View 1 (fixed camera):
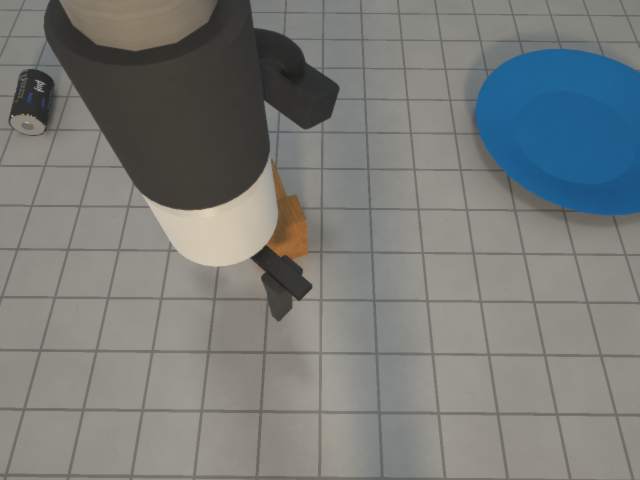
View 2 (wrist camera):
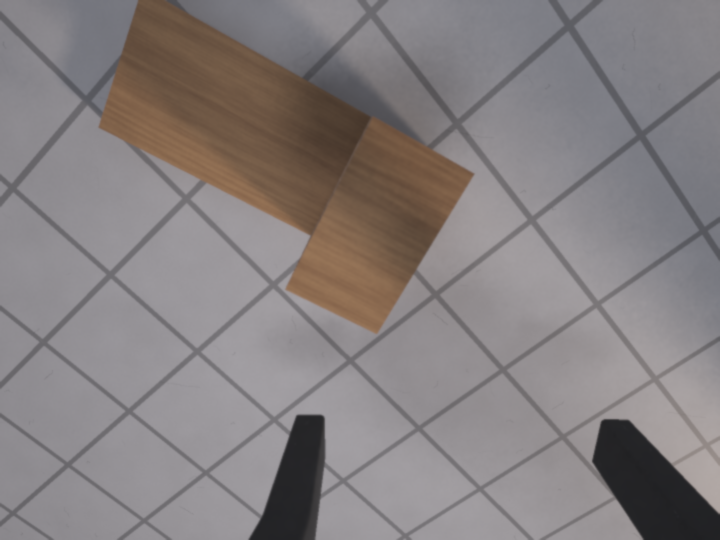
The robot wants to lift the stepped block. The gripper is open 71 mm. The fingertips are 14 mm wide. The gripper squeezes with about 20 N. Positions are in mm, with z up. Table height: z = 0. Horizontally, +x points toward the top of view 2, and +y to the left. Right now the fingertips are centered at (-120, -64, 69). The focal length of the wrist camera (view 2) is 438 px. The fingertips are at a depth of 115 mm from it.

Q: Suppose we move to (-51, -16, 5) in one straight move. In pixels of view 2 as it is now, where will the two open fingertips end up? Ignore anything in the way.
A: (199, 149) and (402, 151)

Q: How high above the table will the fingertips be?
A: 5 mm

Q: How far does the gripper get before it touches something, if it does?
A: About 86 mm

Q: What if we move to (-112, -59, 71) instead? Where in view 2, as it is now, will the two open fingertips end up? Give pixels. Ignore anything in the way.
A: (303, 418) and (586, 422)

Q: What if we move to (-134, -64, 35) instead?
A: (335, 403) and (540, 406)

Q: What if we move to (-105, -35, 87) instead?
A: (179, 437) and (510, 442)

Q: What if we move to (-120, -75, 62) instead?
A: (367, 420) and (624, 424)

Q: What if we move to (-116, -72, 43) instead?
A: (358, 371) and (583, 374)

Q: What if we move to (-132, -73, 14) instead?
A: (362, 365) and (544, 368)

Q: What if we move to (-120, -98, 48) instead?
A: (440, 391) and (673, 395)
